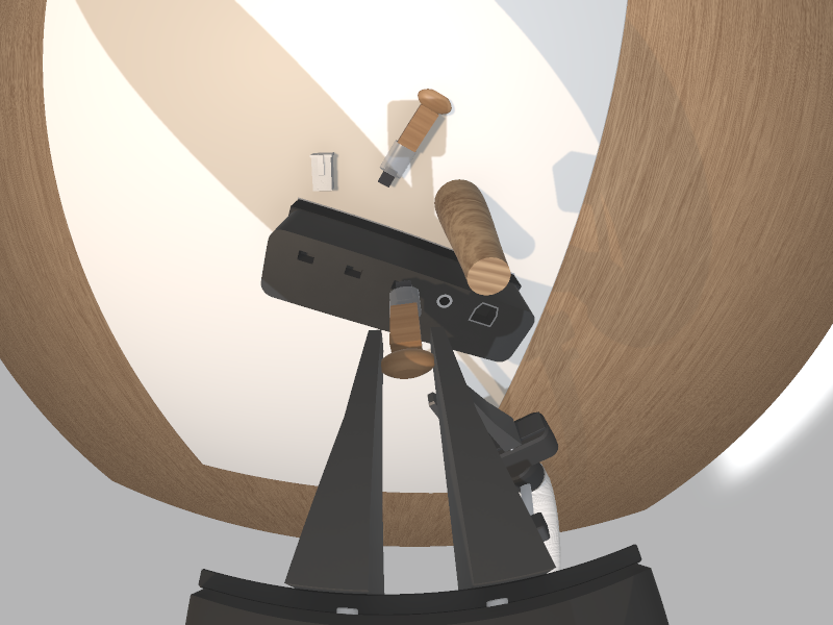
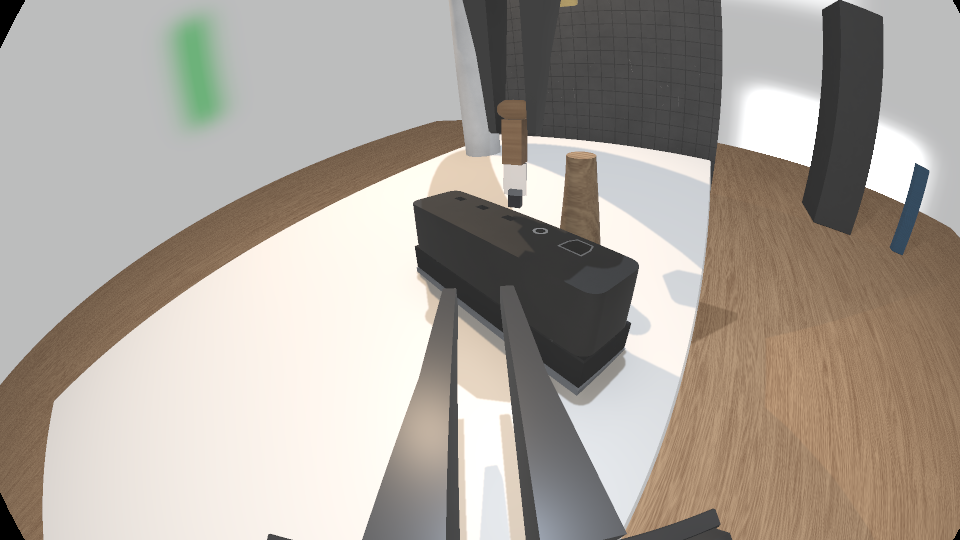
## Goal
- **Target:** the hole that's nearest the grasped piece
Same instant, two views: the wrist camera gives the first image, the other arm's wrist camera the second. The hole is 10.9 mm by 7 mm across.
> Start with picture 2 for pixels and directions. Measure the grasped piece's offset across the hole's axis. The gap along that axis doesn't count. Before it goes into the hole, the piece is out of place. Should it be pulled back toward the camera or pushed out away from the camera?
Pulled back
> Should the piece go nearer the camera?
Yes
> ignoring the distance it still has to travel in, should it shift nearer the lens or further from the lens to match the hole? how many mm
nearer the lens, 4.1 mm
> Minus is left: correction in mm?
-4.6 mm
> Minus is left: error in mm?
4.6 mm
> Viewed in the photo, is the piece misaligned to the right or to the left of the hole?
Right
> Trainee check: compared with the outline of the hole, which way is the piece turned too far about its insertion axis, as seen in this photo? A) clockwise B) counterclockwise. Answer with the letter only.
B
